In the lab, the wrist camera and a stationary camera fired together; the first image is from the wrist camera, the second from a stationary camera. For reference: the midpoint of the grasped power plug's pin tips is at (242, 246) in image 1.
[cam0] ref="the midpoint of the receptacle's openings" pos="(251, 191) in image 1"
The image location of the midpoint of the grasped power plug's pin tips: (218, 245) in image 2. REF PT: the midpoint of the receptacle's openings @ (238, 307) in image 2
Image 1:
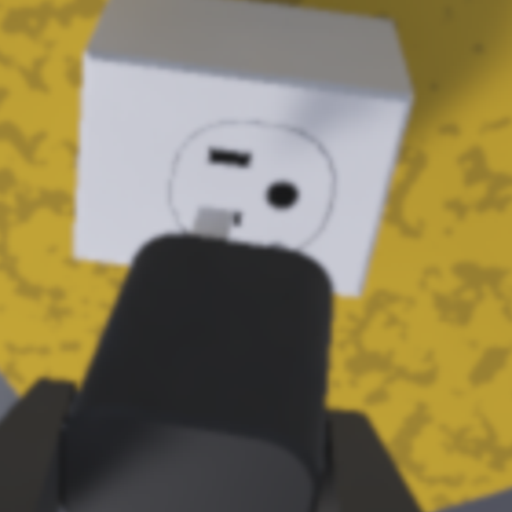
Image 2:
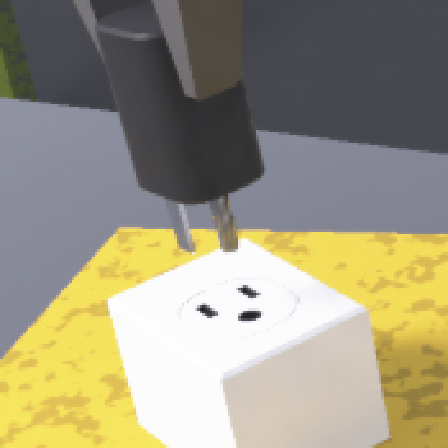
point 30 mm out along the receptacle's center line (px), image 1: (247, 277)
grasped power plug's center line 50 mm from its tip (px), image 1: (198, 435)
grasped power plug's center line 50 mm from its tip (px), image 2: (170, 59)
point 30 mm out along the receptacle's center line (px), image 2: (215, 205)
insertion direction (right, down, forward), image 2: [0.13, 0.86, 0.49]
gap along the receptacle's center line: 18.6 mm
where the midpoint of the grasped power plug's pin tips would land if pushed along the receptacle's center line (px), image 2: (232, 308)
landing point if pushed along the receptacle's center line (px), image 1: (245, 195)
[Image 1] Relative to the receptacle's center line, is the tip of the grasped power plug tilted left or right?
right
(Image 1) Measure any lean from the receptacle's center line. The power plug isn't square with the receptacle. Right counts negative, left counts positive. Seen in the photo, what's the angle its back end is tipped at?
5°
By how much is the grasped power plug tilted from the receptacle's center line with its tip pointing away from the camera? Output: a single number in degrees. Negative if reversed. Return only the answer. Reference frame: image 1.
1
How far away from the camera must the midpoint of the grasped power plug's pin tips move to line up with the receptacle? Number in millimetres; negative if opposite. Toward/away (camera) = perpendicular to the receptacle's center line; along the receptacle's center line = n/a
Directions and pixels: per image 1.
-1.0
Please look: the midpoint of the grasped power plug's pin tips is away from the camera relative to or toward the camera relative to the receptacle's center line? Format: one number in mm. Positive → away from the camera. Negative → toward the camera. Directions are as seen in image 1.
1.0
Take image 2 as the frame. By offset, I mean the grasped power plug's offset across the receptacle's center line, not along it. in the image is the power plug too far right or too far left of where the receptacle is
too far left
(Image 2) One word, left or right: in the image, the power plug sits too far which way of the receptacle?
left
